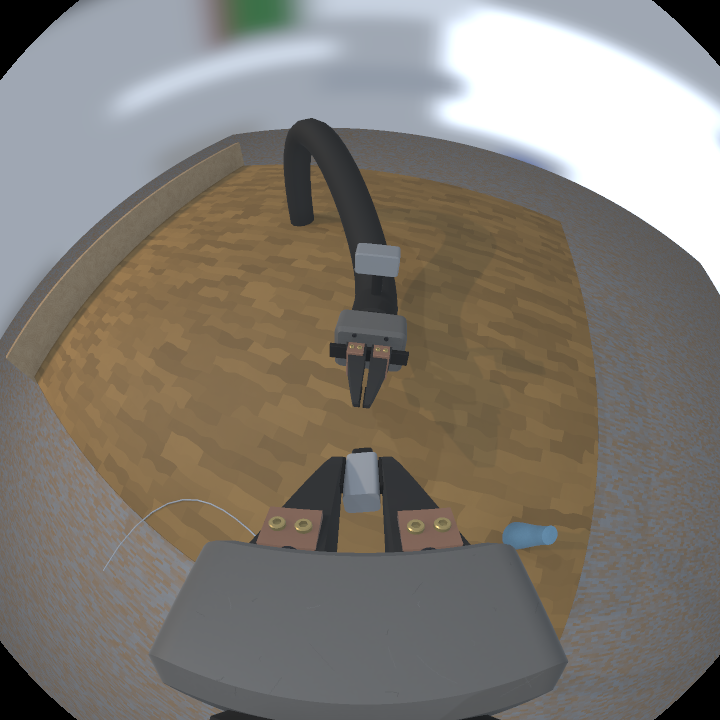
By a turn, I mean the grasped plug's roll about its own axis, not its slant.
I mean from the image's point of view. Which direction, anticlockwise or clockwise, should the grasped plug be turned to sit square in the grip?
Clockwise
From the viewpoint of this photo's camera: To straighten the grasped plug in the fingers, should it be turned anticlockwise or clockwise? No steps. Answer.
Clockwise
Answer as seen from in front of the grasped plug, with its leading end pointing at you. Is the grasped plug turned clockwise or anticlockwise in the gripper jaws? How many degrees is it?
7 deg clockwise
